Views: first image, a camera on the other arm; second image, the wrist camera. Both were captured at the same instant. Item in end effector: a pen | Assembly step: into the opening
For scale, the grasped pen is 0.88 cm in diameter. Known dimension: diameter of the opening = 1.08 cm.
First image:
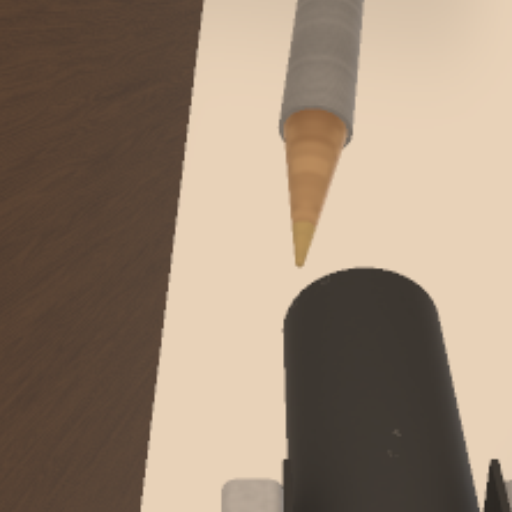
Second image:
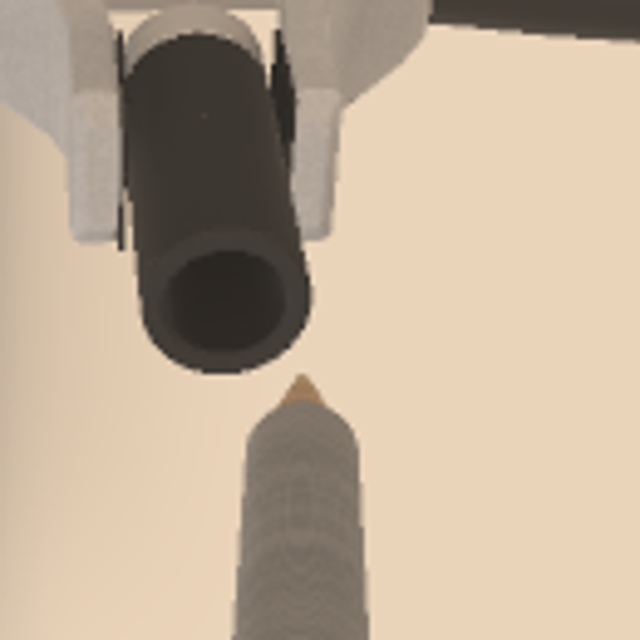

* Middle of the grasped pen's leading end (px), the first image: (299, 264)
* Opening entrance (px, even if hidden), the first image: (360, 326)
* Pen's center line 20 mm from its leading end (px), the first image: (315, 129)
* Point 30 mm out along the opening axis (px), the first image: (340, 160)
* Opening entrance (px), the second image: (226, 305)
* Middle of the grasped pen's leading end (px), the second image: (302, 378)
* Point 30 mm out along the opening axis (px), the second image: (257, 505)
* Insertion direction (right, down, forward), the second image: [0.00, -0.59, 0.81]
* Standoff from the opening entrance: 10.7 mm
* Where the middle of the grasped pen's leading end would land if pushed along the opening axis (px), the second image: (289, 311)
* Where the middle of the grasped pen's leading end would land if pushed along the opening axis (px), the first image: (303, 332)
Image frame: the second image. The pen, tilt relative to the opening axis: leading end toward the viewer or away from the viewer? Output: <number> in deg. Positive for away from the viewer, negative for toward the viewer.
17
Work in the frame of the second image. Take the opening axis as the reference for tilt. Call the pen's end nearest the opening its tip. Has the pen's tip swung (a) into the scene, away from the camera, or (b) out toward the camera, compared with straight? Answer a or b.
a
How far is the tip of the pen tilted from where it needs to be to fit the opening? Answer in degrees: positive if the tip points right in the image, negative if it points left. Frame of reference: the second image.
+4°
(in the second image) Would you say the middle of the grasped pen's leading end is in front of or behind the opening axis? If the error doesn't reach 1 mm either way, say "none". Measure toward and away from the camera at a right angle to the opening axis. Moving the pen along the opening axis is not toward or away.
Behind
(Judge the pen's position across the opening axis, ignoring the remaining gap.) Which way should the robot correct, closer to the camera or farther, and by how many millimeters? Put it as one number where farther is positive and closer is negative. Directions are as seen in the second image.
-1.9 mm
